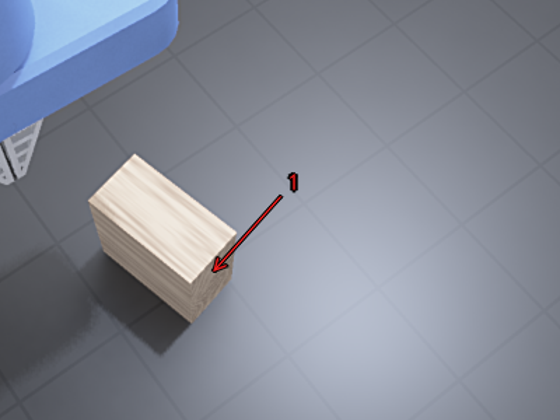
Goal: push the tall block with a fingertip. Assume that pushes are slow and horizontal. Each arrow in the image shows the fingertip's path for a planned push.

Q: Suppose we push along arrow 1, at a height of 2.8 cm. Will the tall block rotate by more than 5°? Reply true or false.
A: true
